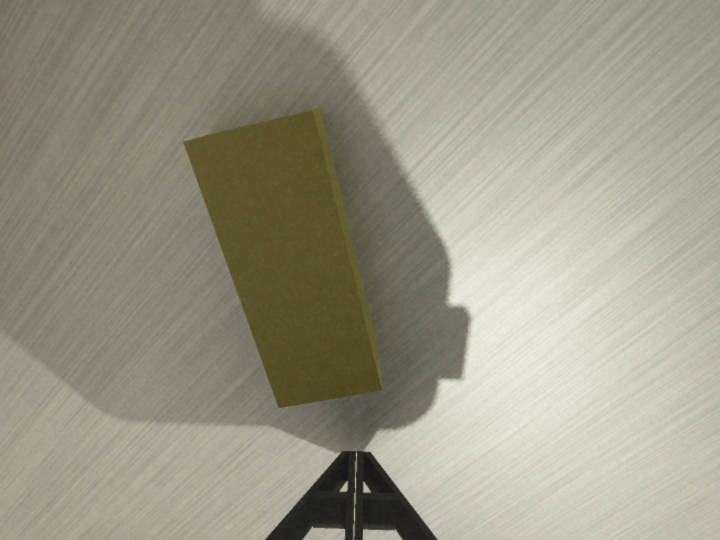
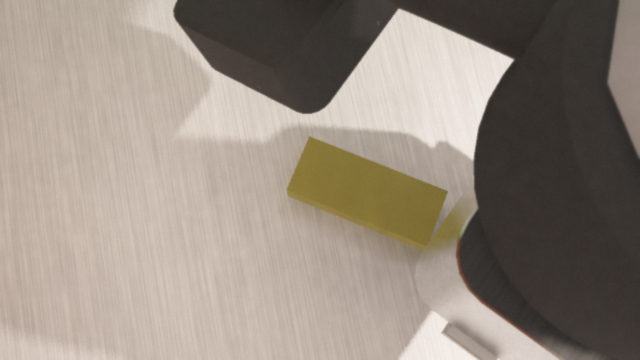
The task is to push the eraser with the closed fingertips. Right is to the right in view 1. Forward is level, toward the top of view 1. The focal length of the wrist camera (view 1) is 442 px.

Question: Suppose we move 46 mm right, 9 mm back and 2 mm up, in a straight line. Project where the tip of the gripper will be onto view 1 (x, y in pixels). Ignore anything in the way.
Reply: [542, 500]

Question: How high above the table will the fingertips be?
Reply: 7 mm

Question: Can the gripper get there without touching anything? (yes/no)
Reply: yes
